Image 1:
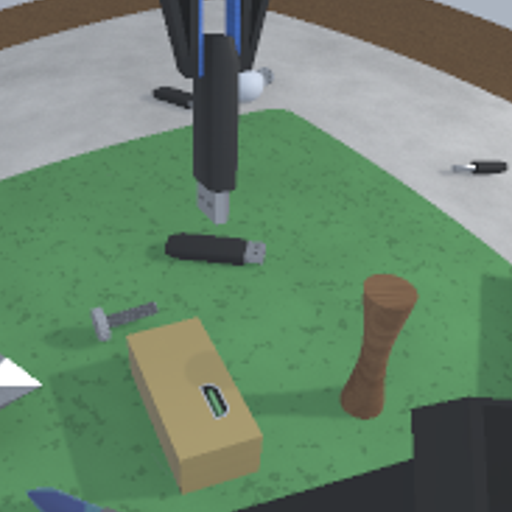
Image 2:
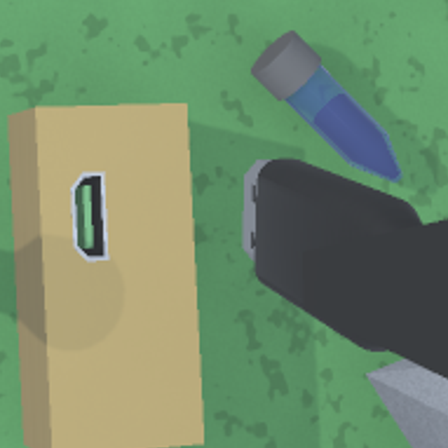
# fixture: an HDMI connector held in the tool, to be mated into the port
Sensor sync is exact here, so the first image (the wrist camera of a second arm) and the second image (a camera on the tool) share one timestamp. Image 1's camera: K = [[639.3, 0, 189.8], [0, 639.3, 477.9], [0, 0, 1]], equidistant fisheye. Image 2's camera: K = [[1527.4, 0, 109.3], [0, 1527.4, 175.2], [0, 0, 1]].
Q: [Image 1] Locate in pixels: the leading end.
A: (213, 214)

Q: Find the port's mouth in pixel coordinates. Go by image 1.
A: (215, 400)

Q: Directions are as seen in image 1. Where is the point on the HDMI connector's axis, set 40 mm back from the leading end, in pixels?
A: (215, 65)

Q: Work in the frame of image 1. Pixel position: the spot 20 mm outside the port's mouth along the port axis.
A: (215, 358)

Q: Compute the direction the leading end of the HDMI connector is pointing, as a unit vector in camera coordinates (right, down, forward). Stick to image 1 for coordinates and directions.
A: [0.00, 0.71, 0.70]

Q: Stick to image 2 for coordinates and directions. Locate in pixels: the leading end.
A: (258, 211)

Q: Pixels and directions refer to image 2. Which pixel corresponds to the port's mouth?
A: (89, 216)

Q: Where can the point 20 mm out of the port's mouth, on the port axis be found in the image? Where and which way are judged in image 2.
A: (124, 215)

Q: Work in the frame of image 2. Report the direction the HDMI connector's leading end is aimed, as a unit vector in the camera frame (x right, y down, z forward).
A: [-0.23, -0.14, 0.96]

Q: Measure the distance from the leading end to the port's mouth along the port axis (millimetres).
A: 74.1 mm

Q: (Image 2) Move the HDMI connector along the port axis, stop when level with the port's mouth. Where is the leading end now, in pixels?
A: (93, 217)

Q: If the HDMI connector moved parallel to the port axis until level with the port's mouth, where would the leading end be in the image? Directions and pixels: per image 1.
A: (213, 400)

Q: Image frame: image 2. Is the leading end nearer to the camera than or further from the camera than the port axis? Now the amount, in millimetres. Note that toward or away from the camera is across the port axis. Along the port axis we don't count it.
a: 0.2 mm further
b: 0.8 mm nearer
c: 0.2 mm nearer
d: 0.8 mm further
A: d

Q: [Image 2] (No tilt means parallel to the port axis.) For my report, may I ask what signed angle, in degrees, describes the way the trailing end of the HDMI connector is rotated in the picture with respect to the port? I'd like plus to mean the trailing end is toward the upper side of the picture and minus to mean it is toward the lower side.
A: -10°

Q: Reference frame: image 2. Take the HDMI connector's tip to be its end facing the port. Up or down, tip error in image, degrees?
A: Up 10°

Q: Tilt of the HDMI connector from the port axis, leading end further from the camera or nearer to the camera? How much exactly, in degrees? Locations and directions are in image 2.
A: further, 5°

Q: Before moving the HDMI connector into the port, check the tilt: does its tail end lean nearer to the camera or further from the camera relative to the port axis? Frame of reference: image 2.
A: nearer
